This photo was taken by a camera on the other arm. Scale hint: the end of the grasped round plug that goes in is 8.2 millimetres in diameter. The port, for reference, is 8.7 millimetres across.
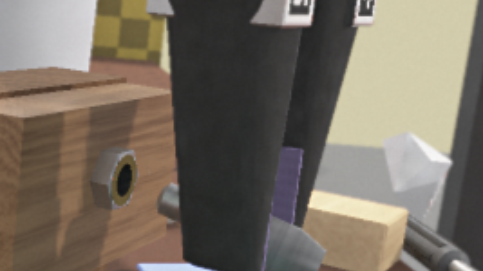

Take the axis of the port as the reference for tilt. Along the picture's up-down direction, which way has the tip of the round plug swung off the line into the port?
Upward
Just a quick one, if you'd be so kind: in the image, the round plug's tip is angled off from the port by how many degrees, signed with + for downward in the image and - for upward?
-12°
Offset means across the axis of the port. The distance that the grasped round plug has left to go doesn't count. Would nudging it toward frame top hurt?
No
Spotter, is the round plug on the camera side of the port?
Yes
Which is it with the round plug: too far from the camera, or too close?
Too close to the camera, 6.6 mm.
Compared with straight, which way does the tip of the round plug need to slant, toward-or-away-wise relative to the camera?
Away from the camera
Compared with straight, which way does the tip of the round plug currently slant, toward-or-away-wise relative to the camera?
Toward the camera
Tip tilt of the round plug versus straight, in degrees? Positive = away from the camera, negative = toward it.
-13°
